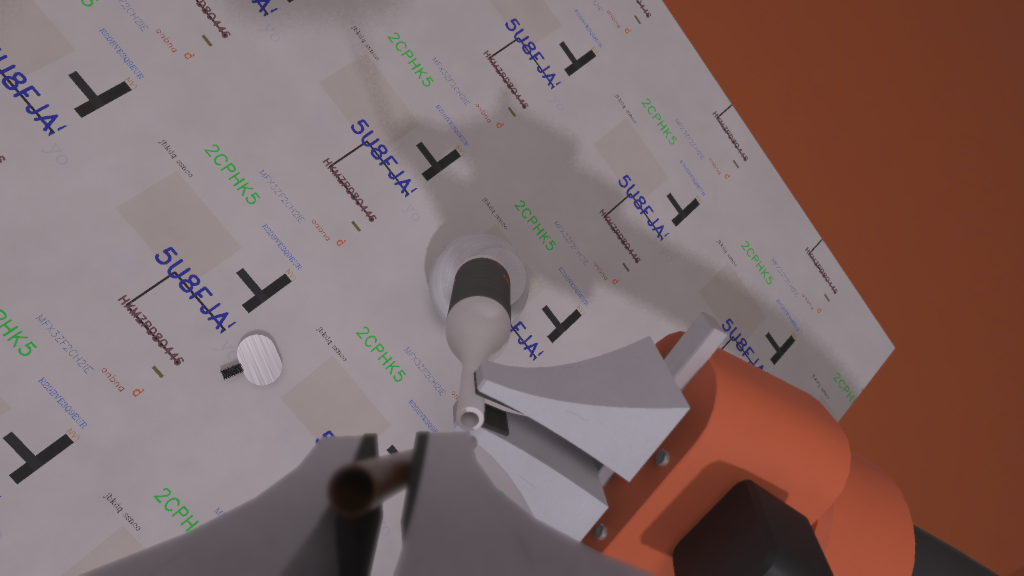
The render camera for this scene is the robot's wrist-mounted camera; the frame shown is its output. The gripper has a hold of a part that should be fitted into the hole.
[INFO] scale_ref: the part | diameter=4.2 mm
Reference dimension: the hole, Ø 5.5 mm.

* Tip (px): (470, 442)
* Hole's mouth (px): (469, 419)
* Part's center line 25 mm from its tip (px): (463, 445)
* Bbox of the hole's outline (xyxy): [460, 411, 479, 427]
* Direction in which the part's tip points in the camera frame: [0.01, 0.20, 0.98]
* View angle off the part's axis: 4°
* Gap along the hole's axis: 4 mm
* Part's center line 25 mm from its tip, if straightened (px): (465, 501)
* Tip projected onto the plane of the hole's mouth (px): (471, 434)
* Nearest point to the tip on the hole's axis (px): (469, 427)

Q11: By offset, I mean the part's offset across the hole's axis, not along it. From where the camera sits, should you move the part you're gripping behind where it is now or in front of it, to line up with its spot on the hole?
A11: In front

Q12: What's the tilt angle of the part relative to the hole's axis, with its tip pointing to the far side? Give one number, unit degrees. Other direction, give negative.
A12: 34

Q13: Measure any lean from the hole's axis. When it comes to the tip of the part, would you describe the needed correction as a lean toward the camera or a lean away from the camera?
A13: Toward

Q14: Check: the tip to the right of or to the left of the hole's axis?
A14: Right

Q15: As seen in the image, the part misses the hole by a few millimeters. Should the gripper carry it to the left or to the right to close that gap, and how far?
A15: To the left, 1 mm

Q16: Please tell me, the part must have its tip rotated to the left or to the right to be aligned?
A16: To the left.

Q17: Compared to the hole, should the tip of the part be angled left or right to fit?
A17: Left.
